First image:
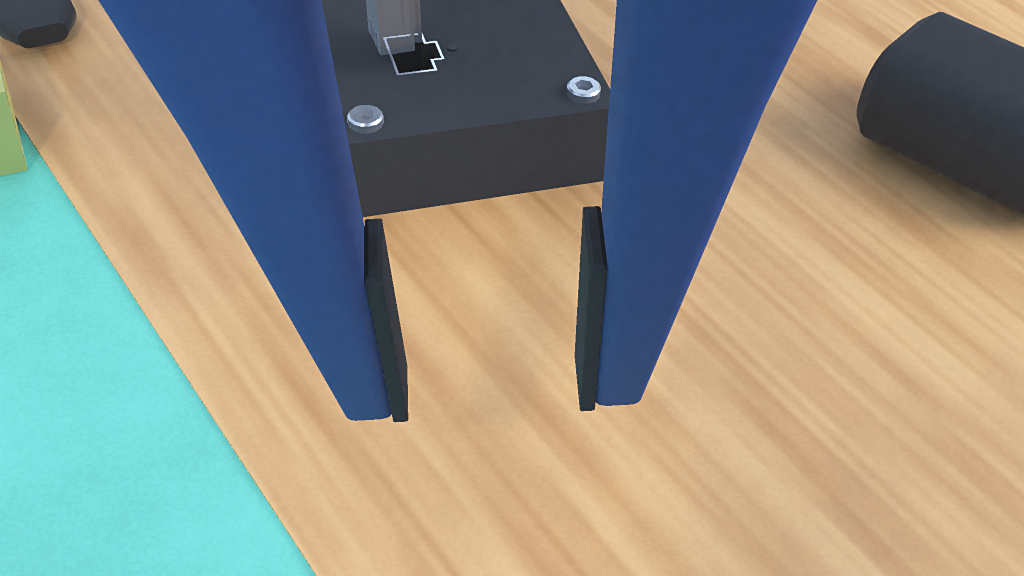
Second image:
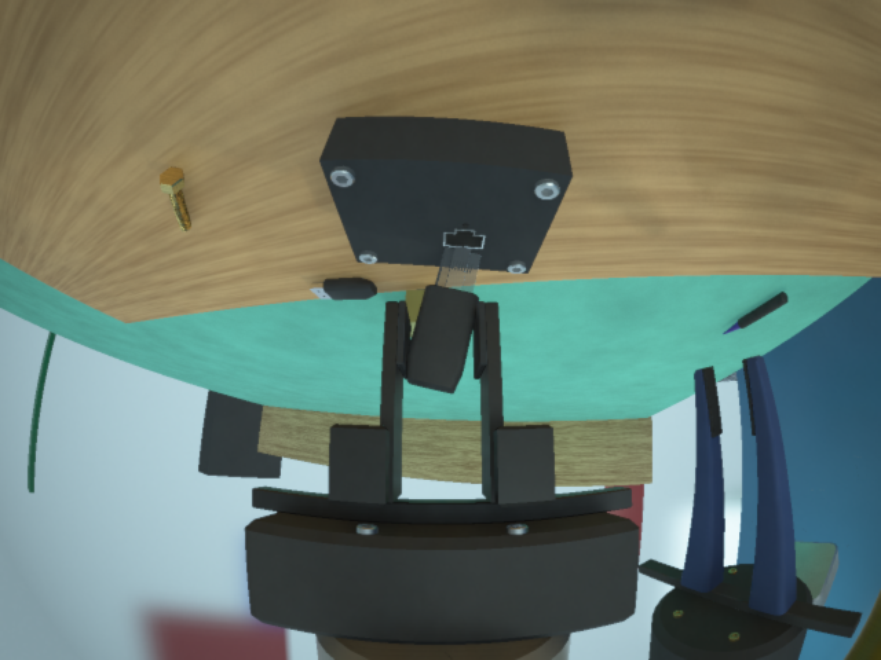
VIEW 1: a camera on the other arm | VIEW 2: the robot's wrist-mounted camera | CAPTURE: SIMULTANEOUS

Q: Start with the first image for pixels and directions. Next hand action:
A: Swing the grasped part's rear end 3° to the right and 9° nearer to the camera, pivoting on its tip. Move the grasped part 4 mm to the right and 1 mm further from the camera. Then push it straight in.
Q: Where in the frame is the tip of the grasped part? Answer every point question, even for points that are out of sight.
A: [391, 41]
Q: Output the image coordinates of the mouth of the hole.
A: [409, 53]
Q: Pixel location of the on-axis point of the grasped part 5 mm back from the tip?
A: [389, 17]
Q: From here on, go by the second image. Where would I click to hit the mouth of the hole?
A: [463, 240]
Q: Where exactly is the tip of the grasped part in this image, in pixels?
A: [462, 255]
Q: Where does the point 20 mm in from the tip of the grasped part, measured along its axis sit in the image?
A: [448, 311]
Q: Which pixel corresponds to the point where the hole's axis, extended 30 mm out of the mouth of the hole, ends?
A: [458, 329]
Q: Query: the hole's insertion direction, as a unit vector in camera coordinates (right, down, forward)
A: [0.06, -0.94, 0.33]
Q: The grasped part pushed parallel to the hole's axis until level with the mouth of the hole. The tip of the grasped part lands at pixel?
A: [463, 246]
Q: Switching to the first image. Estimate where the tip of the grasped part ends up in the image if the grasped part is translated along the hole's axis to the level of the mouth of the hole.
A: [391, 56]
